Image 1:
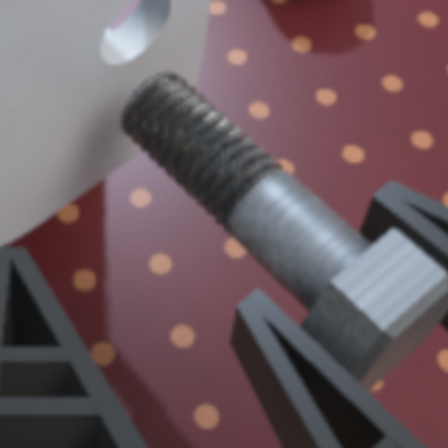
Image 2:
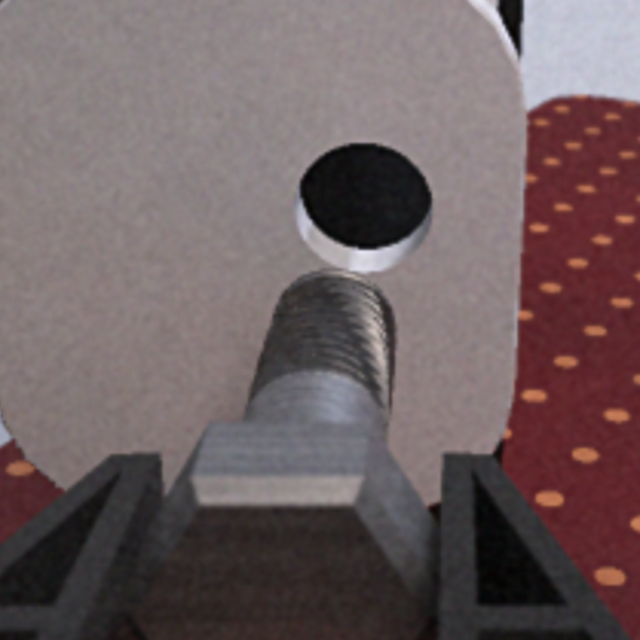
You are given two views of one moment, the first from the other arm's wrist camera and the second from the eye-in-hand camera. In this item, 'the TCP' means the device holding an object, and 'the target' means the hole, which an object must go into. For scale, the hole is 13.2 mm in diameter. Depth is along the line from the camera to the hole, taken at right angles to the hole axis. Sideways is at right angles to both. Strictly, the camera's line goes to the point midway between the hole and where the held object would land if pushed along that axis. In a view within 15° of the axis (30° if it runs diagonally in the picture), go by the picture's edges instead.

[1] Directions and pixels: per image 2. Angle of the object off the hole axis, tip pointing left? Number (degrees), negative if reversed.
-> -1

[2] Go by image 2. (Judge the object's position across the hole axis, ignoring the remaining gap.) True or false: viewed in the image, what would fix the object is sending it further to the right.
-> True

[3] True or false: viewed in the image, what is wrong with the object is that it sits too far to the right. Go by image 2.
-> False

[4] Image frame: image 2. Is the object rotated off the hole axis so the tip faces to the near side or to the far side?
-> Far side

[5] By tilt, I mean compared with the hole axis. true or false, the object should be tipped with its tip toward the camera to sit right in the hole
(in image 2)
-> true

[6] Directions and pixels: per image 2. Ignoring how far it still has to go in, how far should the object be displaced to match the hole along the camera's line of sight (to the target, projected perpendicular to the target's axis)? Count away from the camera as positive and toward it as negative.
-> -9.9 mm

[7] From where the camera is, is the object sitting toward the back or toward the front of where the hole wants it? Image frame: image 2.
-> back
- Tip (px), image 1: (148, 101)
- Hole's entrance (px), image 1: (136, 27)
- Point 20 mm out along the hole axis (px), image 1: (234, 115)
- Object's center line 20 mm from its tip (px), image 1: (244, 190)
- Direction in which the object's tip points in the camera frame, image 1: [-0.60, -0.60, 0.53]
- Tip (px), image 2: (334, 325)
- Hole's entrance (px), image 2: (363, 208)
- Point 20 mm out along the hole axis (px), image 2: (352, 291)
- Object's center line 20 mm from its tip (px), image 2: (317, 420)
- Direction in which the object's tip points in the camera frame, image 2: [0.00, -0.31, 0.95]
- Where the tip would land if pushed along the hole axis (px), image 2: (338, 300)
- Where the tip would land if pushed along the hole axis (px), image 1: (123, 77)

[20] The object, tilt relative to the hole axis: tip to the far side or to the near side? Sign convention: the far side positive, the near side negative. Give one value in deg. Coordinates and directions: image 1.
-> 2

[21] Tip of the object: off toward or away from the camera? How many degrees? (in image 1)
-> Away, 2°
